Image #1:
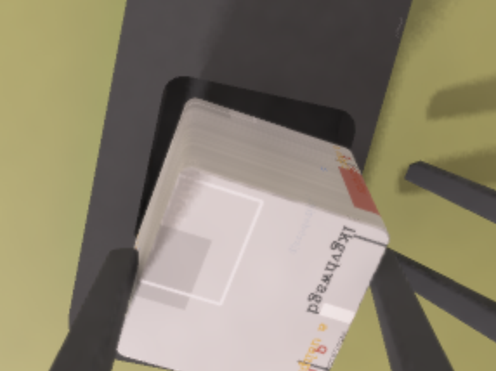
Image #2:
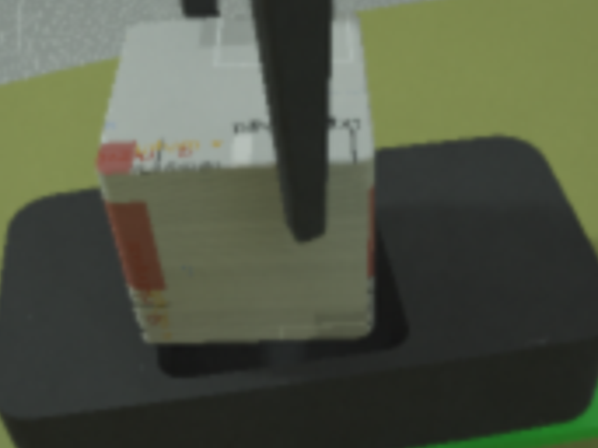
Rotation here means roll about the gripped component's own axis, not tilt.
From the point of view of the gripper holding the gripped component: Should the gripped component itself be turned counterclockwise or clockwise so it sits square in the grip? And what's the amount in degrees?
20° counterclockwise

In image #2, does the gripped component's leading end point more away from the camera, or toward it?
Away
